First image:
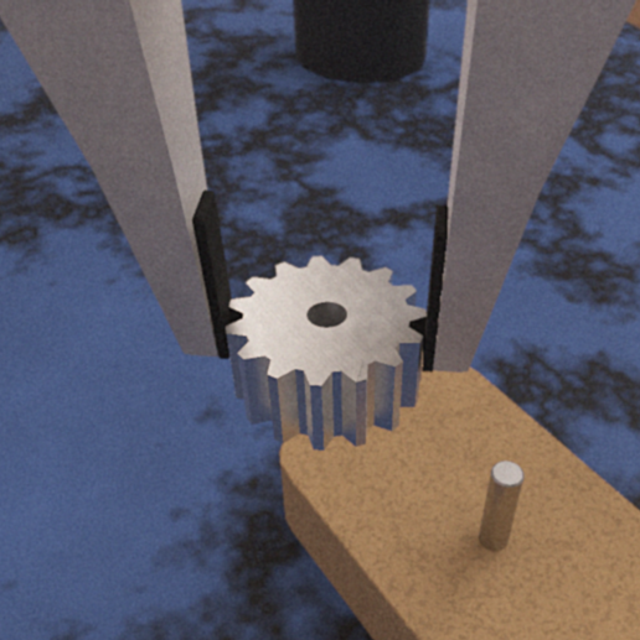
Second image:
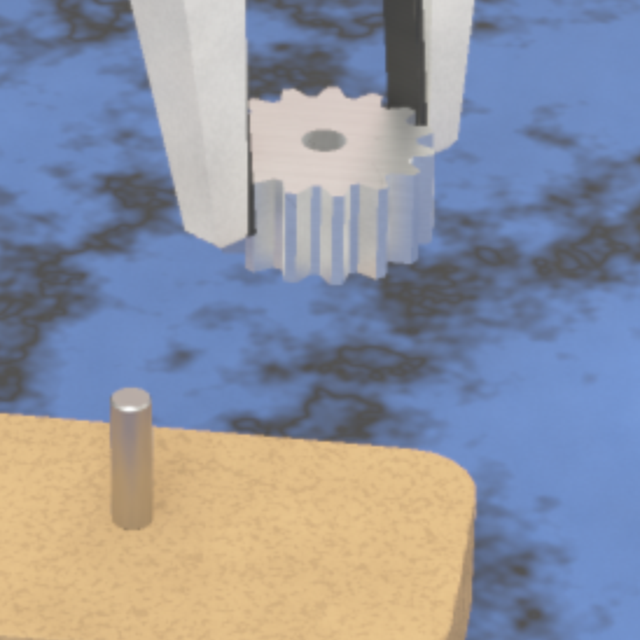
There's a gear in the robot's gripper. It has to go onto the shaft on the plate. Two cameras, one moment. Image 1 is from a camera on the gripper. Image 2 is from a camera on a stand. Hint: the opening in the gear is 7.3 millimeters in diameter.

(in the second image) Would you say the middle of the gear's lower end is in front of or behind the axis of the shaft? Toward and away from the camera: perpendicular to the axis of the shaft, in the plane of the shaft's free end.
behind
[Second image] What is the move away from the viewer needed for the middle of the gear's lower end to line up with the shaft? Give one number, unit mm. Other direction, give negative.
-20.7
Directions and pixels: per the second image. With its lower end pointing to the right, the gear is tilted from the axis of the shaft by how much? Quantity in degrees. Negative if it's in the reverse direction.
0
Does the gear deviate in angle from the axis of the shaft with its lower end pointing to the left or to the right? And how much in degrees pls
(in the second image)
0°
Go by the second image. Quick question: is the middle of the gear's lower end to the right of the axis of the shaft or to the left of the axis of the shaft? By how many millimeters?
30.4 mm right
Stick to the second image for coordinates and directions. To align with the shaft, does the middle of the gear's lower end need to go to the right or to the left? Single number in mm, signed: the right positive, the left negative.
-30.4
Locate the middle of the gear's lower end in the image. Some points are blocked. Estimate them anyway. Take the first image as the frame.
[328, 378]
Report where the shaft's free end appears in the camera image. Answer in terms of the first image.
[507, 472]
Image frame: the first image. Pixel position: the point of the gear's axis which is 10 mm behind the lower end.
[327, 339]
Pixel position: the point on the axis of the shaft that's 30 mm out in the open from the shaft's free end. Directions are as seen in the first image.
[531, 365]
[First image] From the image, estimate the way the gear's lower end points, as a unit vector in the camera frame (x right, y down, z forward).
[-0.04, 0.75, 0.66]
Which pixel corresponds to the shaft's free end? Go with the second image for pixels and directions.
[130, 397]
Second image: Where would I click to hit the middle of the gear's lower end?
[322, 228]
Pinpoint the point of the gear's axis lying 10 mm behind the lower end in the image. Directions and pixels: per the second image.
[323, 173]
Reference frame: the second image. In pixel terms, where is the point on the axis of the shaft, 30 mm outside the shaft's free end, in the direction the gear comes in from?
[128, 234]
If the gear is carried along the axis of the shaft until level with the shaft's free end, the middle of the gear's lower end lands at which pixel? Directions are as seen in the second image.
[320, 328]
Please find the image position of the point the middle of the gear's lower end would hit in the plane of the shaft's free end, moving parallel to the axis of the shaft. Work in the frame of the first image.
[330, 443]
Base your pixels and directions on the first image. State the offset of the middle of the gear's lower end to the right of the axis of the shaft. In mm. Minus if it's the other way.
-36.7
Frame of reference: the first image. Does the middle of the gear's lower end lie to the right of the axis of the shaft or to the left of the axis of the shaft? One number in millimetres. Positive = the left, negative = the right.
+36.7
